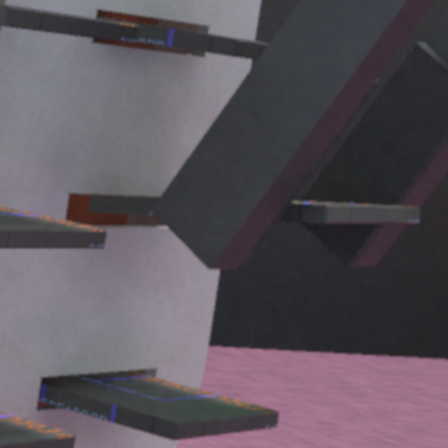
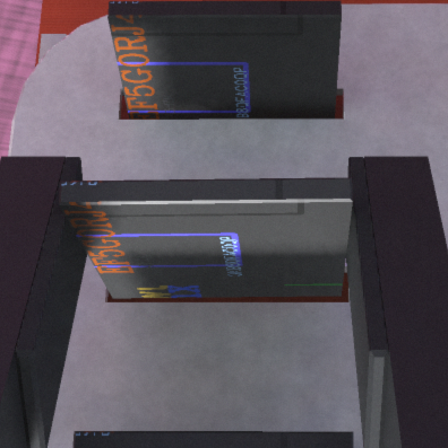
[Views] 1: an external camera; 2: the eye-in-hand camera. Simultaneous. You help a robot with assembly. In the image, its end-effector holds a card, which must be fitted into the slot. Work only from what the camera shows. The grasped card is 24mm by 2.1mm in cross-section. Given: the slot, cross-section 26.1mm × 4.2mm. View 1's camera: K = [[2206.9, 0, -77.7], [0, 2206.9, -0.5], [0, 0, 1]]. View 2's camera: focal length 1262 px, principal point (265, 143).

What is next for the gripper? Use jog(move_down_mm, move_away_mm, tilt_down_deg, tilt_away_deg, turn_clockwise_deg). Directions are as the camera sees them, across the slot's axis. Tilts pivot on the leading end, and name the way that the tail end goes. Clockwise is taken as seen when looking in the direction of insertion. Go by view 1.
jog(1.3, 0.2, 8, 0, 0)
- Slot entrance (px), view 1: (125, 211)
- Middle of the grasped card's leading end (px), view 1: (141, 204)
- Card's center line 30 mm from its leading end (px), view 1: (359, 213)
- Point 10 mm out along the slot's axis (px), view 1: (192, 226)
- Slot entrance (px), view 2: (227, 284)
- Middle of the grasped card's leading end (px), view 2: (227, 287)
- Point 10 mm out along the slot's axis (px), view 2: (223, 245)
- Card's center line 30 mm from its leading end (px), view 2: (206, 198)
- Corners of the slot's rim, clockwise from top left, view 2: (107, 266), (348, 266), (349, 302), (105, 302)
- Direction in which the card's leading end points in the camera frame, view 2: [0.03, 0.36, 0.93]
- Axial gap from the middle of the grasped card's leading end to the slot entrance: 2.2 mm
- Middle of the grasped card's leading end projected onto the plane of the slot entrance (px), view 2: (227, 295)
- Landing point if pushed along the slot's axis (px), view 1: (127, 201)

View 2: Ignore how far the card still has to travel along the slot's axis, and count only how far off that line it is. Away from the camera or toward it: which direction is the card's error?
Toward the camera.

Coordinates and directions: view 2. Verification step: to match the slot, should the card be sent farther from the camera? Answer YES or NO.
YES

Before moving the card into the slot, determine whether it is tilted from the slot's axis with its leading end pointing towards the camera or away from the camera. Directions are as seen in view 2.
Away
